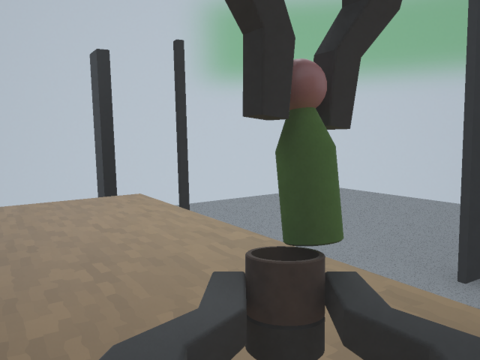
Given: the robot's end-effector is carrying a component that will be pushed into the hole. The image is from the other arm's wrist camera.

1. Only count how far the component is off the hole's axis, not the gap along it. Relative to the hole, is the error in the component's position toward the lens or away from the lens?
Away from the lens
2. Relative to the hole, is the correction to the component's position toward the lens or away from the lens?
Toward the lens
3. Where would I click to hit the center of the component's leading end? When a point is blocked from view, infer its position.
(313, 240)
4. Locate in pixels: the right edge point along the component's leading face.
(342, 239)
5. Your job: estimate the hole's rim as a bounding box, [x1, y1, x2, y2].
[251, 246, 319, 260]
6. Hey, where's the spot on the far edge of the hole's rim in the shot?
(285, 246)
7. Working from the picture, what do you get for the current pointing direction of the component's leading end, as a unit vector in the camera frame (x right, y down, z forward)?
[0.09, 1.00, 0.01]
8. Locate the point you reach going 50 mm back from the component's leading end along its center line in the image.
(298, 75)
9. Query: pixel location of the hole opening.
(284, 253)
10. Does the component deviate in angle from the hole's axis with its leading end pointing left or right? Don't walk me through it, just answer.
Right
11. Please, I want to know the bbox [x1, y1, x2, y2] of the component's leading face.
[284, 236, 342, 246]
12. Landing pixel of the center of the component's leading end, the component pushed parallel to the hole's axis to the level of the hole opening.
(313, 250)
